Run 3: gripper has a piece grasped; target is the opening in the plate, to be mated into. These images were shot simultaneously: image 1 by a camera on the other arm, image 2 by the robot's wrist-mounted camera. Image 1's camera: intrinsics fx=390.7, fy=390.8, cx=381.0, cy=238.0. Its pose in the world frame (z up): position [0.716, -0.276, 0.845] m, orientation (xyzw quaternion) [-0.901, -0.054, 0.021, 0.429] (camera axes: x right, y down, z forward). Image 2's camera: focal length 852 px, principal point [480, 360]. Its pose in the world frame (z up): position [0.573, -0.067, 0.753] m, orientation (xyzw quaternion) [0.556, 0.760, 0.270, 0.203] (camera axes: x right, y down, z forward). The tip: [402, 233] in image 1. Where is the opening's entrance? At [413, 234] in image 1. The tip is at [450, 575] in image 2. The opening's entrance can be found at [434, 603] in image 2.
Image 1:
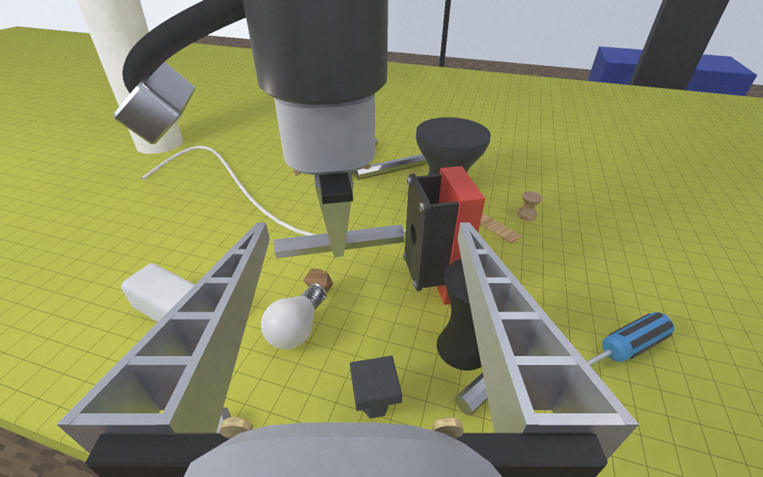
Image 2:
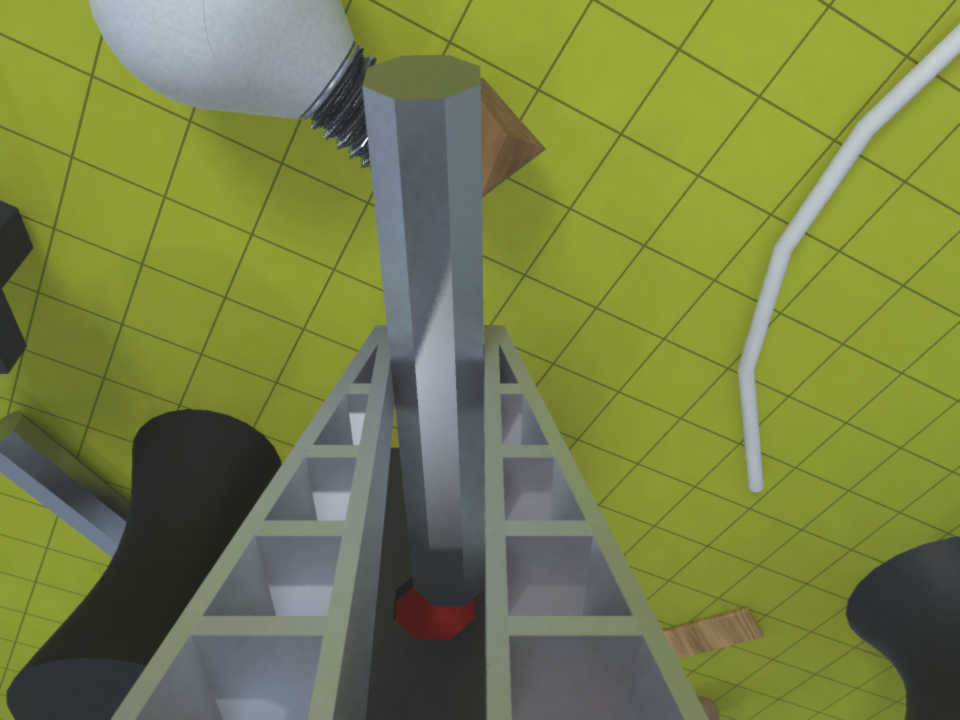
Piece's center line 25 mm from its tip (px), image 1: [371, 237]
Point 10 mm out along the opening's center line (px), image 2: [432, 573]
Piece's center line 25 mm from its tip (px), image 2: [445, 488]
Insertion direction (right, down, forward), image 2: [0.01, 0.77, 0.64]
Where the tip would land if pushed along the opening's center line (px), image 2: [451, 601]
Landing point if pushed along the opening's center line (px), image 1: [412, 232]
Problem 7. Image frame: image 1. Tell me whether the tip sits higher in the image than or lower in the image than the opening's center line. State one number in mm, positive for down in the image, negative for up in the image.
-1.7
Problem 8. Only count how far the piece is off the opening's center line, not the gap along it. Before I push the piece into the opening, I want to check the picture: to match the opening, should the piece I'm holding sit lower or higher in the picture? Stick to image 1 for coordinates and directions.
lower
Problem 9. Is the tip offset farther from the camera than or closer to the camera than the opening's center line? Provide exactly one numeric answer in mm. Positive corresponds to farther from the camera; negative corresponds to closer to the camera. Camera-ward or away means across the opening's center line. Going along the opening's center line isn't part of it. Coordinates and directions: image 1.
3.0
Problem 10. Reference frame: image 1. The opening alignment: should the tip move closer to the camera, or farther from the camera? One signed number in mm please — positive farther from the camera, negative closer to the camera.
-3.0
